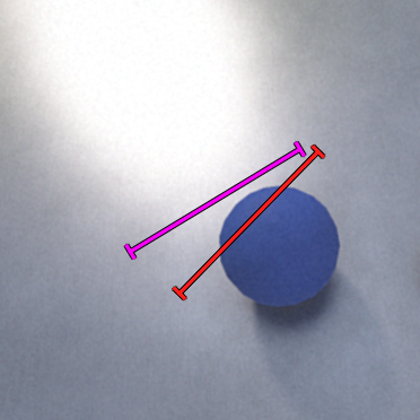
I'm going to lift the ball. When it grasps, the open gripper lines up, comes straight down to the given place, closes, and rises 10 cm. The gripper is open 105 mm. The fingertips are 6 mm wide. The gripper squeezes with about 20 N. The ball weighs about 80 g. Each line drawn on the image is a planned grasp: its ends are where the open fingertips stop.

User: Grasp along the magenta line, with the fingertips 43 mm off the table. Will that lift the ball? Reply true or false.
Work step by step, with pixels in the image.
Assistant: Open fingertips: (130, 251) and (299, 149)
Way in: clear.
Between the pads: nothing. They close 5 mm to the side of it.
Answer: false
